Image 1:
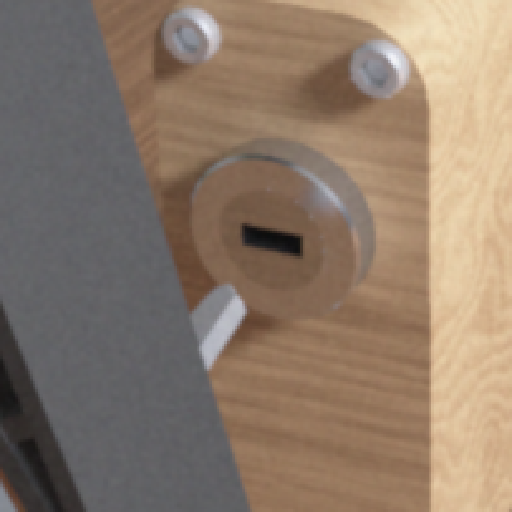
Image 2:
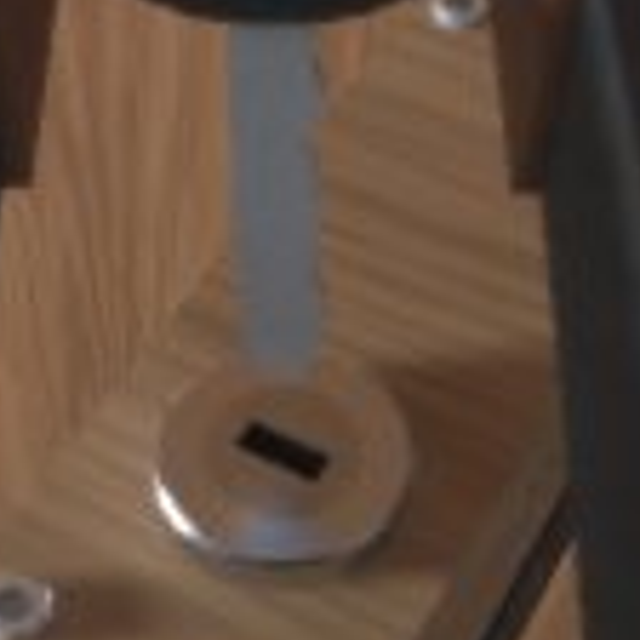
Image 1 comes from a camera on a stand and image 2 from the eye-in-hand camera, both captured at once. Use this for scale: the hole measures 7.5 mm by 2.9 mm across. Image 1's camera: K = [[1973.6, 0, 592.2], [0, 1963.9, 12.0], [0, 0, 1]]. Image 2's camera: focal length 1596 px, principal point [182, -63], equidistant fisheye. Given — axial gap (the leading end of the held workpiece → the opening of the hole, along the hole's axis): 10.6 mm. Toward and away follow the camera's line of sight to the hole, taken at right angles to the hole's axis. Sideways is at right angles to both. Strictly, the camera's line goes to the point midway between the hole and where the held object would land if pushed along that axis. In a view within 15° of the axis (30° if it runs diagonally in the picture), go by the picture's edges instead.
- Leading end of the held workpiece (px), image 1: [227, 293]
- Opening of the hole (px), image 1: [272, 240]
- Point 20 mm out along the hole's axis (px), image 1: [182, 335]
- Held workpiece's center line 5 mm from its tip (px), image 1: [208, 322]
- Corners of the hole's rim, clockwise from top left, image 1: [240, 222], [302, 235], [303, 258], [242, 245]
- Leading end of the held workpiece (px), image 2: [287, 370]
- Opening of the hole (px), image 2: [282, 451]
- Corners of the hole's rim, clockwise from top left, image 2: [251, 419], [333, 457], [315, 484], [232, 445]
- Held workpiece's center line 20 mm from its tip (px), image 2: [283, 170]
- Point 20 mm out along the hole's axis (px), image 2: [284, 300]
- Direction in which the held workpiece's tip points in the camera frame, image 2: [0.06, 0.84, 0.54]
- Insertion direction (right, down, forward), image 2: [0.04, 0.78, 0.63]
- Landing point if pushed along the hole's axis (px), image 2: [286, 445]
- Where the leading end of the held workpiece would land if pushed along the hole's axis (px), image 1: [272, 245]
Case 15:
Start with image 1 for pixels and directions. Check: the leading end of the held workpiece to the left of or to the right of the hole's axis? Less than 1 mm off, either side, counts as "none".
none
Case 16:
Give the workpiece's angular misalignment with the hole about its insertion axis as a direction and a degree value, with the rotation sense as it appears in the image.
anticlockwise 29 deg
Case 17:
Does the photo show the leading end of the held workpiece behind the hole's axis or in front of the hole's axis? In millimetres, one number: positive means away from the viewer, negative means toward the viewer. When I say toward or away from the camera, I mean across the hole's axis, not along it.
0
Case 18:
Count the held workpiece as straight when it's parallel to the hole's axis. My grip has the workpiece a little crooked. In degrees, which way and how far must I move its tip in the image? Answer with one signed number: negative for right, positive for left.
-6°
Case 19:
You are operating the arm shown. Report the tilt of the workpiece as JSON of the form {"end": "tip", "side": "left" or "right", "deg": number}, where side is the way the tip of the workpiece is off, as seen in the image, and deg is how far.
{"end": "tip", "side": "left", "deg": 6}
